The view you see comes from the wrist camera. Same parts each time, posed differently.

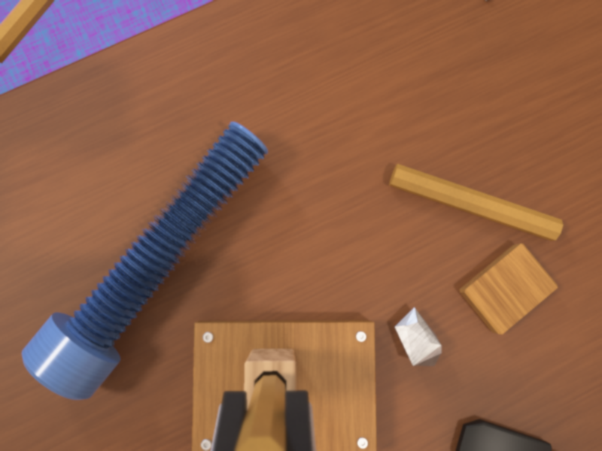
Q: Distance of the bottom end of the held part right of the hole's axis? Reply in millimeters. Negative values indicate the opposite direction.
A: 0.0
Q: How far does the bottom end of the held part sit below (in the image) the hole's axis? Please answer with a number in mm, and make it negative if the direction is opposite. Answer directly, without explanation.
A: 0.0
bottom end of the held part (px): (269, 390)
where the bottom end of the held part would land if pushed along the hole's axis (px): (270, 387)
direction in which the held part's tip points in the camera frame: [-0.03, 0.11, 0.99]

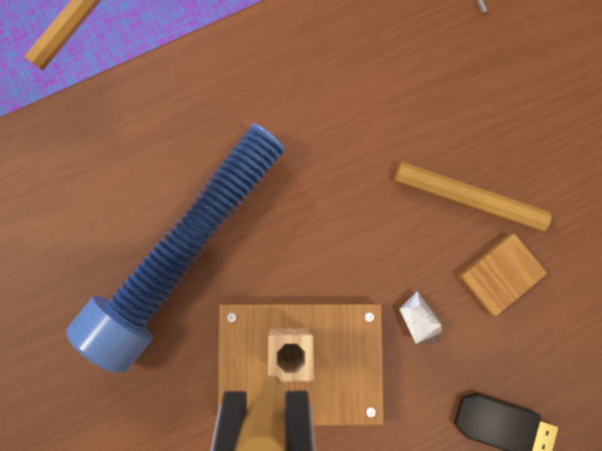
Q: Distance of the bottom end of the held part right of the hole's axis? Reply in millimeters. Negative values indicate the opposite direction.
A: -7.0
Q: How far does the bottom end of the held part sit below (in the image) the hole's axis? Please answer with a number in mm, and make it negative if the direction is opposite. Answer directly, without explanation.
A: 6.4
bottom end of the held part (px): (269, 390)
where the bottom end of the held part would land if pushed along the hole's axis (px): (271, 376)
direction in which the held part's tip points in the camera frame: [-0.03, 0.11, 0.99]

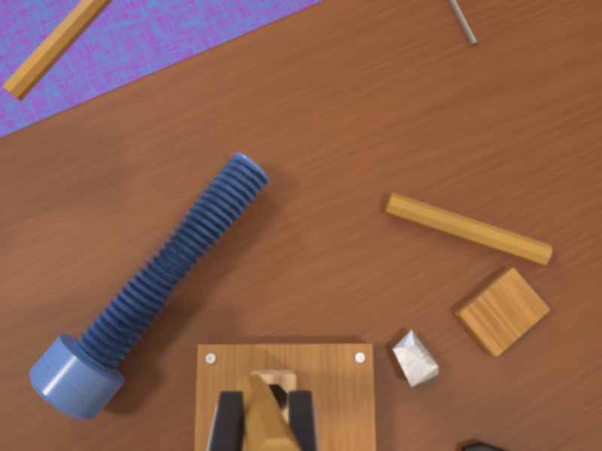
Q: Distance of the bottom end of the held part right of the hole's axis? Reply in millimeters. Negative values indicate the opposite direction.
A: -5.8
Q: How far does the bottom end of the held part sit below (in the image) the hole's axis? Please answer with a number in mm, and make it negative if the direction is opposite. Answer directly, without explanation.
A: -4.4
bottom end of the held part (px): (252, 389)
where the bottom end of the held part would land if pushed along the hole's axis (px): (254, 386)
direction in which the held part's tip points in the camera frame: [-0.15, 0.10, 0.98]

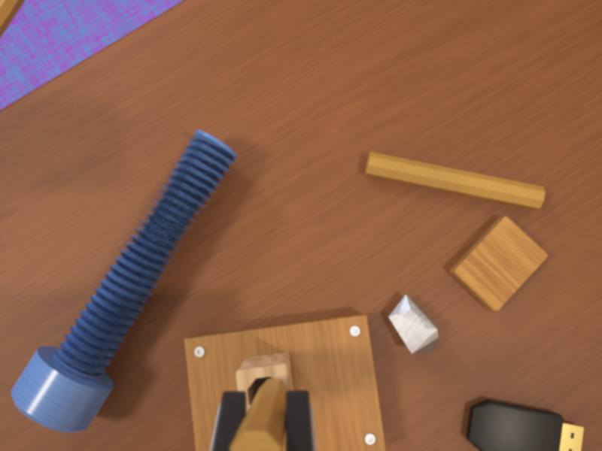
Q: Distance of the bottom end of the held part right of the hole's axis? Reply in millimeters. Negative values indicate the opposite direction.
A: 3.0
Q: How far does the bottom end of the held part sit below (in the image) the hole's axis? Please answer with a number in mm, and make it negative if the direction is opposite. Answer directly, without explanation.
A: -0.3
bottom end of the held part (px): (274, 393)
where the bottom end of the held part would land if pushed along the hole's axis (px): (274, 393)
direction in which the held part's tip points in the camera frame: [0.00, 0.14, 0.99]

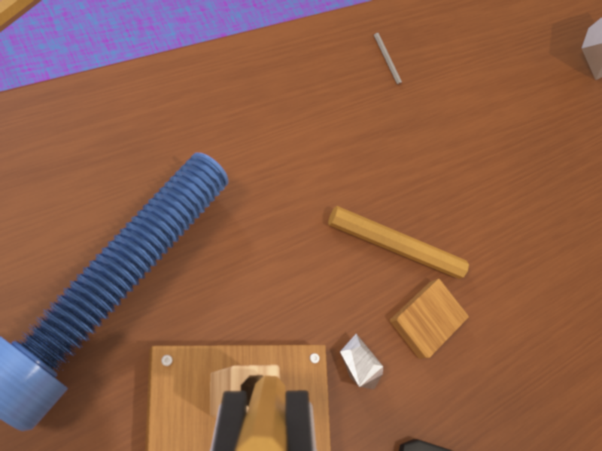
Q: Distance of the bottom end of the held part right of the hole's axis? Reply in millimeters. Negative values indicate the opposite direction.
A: 1.7
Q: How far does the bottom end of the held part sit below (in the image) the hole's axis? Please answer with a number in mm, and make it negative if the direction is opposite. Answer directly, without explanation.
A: -0.1
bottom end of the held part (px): (269, 390)
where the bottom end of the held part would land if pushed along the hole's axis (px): (261, 391)
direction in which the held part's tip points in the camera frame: [-0.03, 0.11, 0.99]

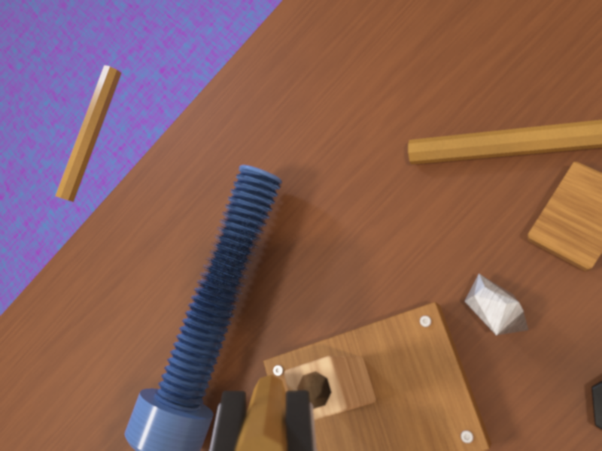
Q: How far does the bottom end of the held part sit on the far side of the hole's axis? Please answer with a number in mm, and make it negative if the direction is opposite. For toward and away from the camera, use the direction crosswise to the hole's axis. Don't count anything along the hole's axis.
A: 13.8
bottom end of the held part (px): (269, 390)
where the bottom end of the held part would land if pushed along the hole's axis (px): (272, 390)
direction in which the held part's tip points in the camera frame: [-0.03, 0.11, 0.99]

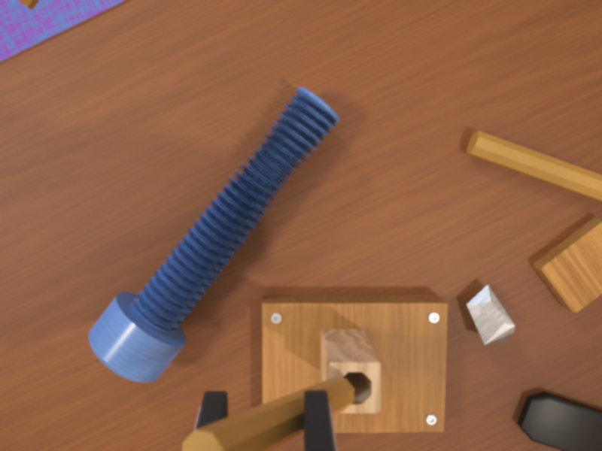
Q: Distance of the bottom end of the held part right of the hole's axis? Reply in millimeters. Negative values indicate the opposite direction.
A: -4.9
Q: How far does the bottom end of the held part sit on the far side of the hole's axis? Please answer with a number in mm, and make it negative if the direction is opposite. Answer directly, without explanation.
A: -1.7
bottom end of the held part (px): (339, 393)
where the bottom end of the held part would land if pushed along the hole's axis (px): (338, 387)
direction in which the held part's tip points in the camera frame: [0.42, 0.11, 0.90]

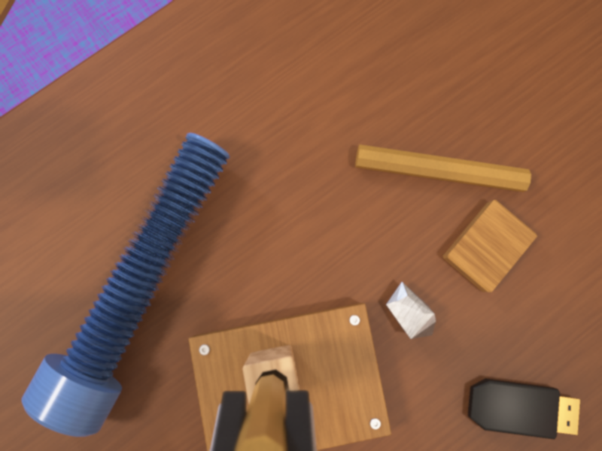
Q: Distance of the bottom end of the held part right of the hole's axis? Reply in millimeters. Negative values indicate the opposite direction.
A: -0.6
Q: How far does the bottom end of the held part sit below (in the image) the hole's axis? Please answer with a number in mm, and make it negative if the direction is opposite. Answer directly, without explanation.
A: 0.2
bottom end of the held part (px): (269, 390)
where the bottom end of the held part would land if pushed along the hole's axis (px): (270, 387)
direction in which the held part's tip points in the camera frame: [-0.03, 0.11, 0.99]
